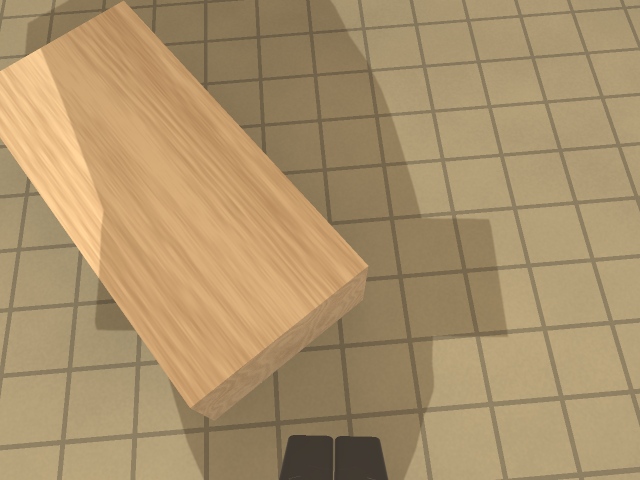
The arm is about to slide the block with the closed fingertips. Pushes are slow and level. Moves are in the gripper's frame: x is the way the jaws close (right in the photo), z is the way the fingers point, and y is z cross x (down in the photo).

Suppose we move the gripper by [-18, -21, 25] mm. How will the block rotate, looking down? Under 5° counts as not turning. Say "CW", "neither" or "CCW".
neither

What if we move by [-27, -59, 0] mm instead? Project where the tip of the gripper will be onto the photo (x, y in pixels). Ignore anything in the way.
[161, 205]
